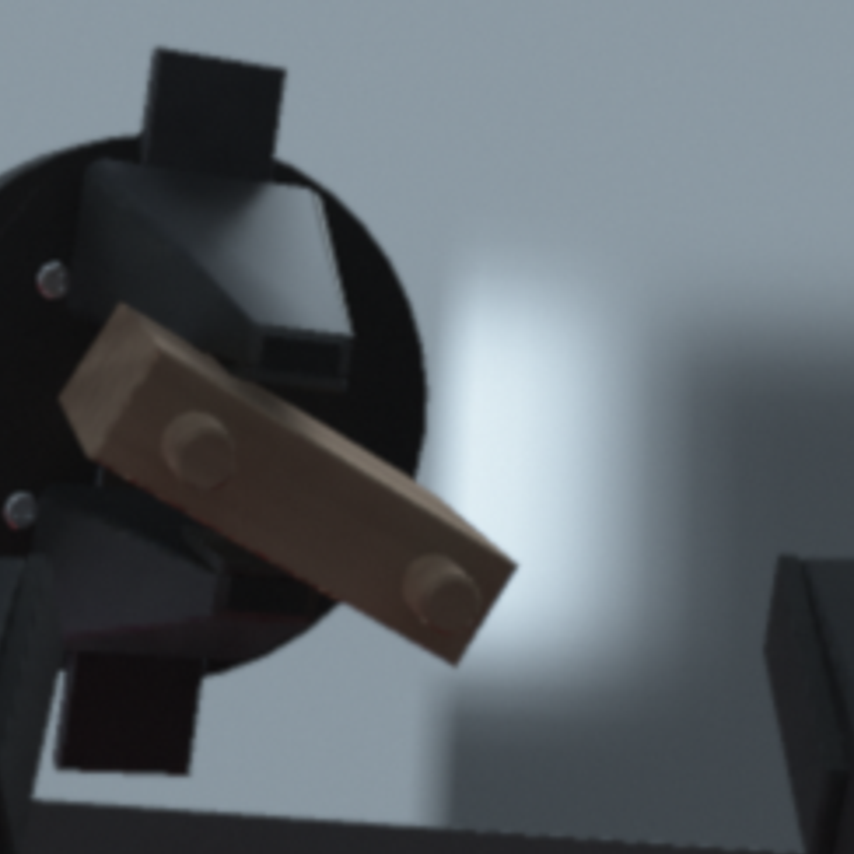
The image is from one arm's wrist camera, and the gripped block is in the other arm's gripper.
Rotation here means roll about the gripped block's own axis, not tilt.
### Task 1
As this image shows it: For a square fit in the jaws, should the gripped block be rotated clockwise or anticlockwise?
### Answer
anticlockwise

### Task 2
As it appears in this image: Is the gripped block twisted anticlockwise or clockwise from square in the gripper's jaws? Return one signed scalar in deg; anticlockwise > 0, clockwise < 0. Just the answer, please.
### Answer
-24
